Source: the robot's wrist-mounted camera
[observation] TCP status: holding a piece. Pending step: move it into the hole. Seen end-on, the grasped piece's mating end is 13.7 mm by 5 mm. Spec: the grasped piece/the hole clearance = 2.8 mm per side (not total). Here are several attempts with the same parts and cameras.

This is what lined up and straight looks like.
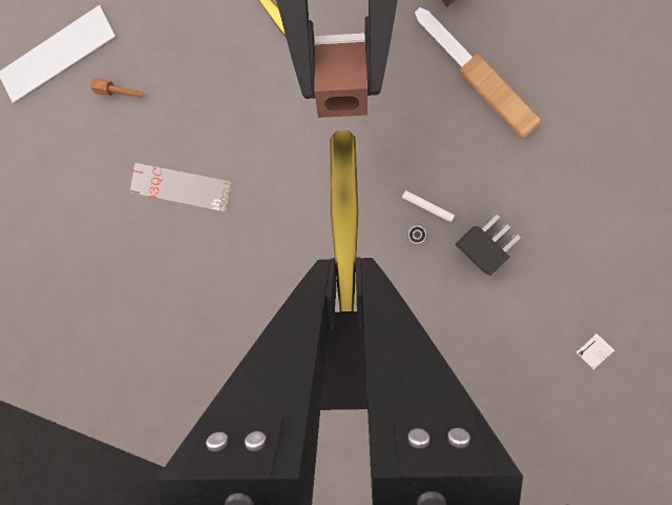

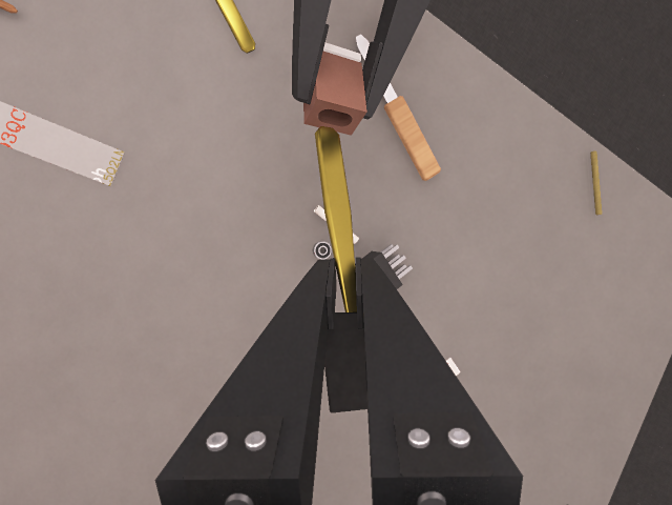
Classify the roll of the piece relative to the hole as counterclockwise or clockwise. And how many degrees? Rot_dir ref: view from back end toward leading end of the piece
counterclockwise, 1°
